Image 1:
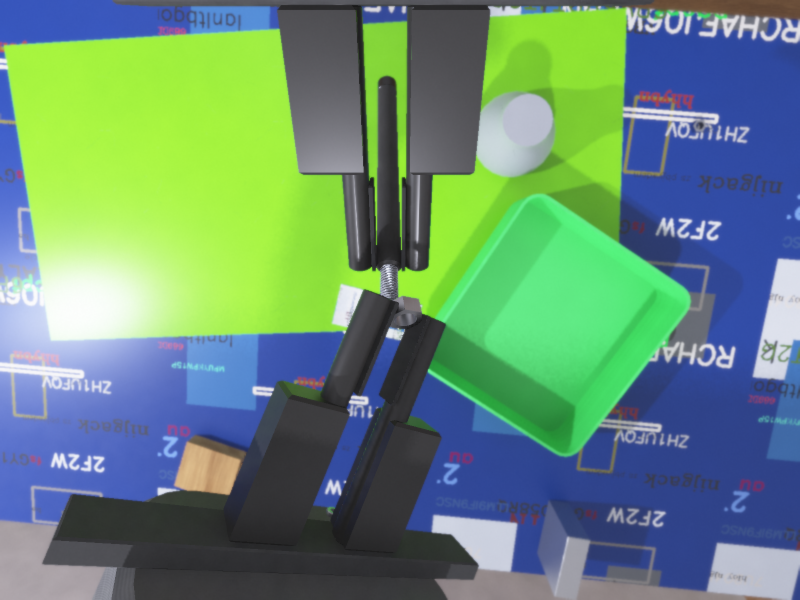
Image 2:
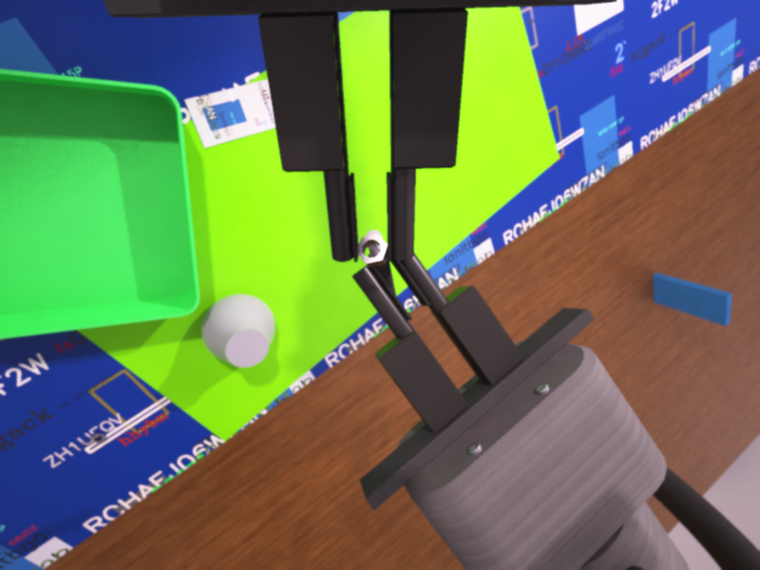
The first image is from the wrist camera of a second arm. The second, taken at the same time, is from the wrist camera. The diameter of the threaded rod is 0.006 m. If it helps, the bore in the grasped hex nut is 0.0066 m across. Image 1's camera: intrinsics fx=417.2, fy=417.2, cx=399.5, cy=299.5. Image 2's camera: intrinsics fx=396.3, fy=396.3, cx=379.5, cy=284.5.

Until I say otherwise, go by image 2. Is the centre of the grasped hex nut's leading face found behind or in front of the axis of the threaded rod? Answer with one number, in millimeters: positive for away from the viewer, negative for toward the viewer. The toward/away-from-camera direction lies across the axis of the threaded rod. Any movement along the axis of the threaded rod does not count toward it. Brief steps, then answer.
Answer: Image 2: leading end at (374, 253), threaded rod at (373, 236)
Image 1: leading end at (403, 305), threaded rod at (389, 311)
Let g be the gap along the axis, d the offset away from image 2's camera, and s the offset to the right in image 2
s ≈ -1.2 mm
In image 2 it looks -5.7 mm out along the axis: 0.5 g + 0.87 d + 0.01 s = -5.7
In image 1 it looks -1.7 mm out along the axis: 0.89 g + 0.42 d - 0.18 s = -1.7
Solving: g = 1.3 mm, d = -7.3 mm
Answer: -7.3
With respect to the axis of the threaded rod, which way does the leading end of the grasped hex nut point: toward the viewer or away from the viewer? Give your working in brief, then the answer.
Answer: If it were straight, the grasped hex nut would be seen about 28° from end-on
It's seen about 20° from end-on
Its tail end leans 28 - 20 = 8° toward the viewer, so its leading end points away from the viewer
Answer: Away
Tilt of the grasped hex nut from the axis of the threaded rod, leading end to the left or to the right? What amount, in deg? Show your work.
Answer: Leading end at (374, 253)
10 mm back along its center line: (369, 244)
If it were straight, that would be at (370, 239)
The difference has a component of 2.2 px to the left
At about 3.02 px/mm, that's 2.2 / 3.02 = 0.7 mm
Its tail end leans asin(0.7 / 10) = 4° that way, so its leading end points to the right
Answer: 4° right
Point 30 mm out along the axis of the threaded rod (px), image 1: (390, 408)
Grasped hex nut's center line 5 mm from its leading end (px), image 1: (405, 319)
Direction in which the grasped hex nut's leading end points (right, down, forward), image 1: [-0.15, -0.81, 0.57]
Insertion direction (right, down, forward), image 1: [-0.02, -0.87, 0.49]
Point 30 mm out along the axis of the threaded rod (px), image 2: (360, 187)
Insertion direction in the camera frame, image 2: [0.11, 0.37, 0.92]
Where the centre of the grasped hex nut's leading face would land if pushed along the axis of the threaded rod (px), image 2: (374, 254)
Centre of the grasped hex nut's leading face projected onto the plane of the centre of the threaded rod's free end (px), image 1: (402, 302)
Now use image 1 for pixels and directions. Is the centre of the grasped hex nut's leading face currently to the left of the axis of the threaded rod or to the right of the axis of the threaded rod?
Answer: Right
